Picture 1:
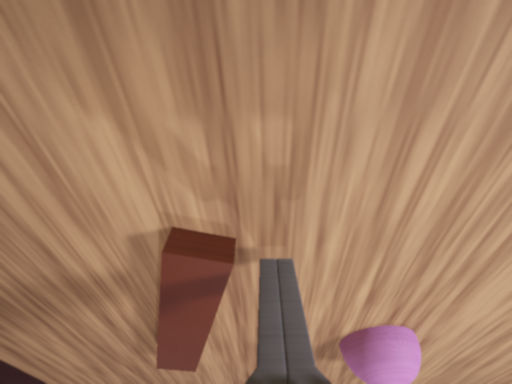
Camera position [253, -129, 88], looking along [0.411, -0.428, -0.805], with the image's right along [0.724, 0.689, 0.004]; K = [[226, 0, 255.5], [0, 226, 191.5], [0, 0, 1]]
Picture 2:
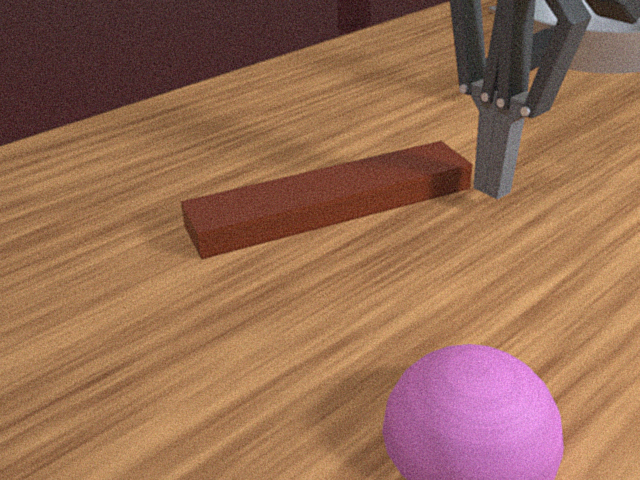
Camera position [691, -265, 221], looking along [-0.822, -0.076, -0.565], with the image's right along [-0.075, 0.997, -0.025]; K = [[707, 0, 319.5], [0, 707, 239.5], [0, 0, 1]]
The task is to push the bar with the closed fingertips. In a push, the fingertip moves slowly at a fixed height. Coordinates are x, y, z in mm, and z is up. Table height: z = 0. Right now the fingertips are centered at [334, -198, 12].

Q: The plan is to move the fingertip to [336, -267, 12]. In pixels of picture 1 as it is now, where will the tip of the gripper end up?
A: [205, 312]

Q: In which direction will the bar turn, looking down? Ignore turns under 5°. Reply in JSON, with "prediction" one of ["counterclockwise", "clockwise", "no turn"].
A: {"prediction": "counterclockwise"}

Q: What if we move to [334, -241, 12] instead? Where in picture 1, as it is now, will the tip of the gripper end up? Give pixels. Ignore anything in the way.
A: [225, 296]
